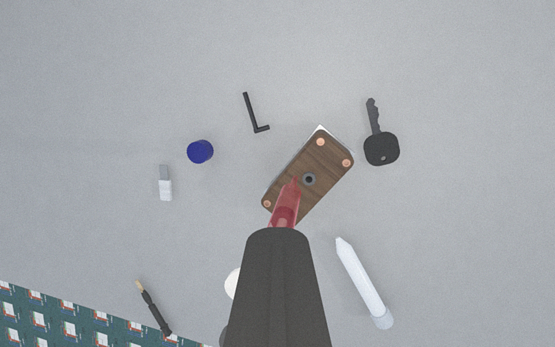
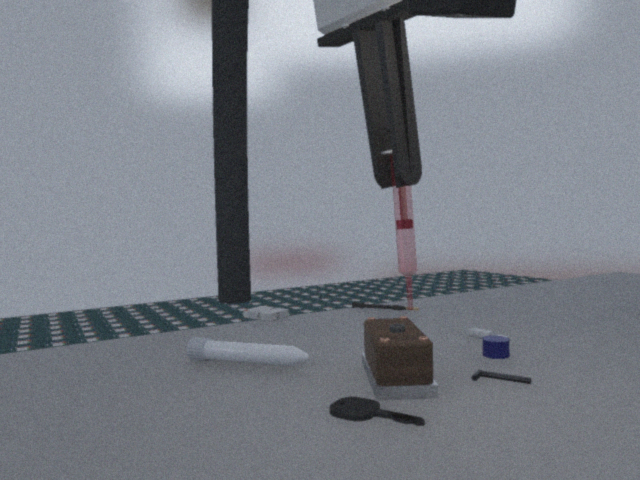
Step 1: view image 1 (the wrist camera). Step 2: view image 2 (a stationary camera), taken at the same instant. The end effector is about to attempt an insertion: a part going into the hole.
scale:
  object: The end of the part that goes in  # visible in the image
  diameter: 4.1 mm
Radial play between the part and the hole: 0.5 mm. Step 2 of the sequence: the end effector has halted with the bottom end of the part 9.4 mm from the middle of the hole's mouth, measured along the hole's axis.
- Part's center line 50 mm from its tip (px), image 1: (284, 213)
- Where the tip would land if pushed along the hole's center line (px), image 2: (411, 323)
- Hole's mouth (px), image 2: (397, 325)
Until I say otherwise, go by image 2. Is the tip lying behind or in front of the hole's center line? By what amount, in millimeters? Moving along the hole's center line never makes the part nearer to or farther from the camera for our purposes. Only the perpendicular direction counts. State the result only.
Behind, 3.9 mm
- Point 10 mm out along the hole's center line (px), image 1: (308, 184)
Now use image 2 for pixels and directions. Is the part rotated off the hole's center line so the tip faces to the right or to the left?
Right
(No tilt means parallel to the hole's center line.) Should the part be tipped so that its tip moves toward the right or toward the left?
Its tip should move toward the left.
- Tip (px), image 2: (410, 309)
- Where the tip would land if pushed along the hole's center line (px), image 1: (296, 173)
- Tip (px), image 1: (295, 177)
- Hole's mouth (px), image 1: (308, 179)
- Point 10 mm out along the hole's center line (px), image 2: (396, 309)
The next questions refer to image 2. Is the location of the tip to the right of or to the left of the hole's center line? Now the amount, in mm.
Right, 8.9 mm
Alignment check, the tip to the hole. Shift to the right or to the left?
Left
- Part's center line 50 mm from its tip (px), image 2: (405, 232)
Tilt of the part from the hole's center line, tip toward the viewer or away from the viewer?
Toward
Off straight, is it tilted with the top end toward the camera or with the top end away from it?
Top away
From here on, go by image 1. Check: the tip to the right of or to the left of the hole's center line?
Left
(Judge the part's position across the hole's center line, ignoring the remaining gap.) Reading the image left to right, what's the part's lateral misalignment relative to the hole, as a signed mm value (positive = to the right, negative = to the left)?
-9.5 mm
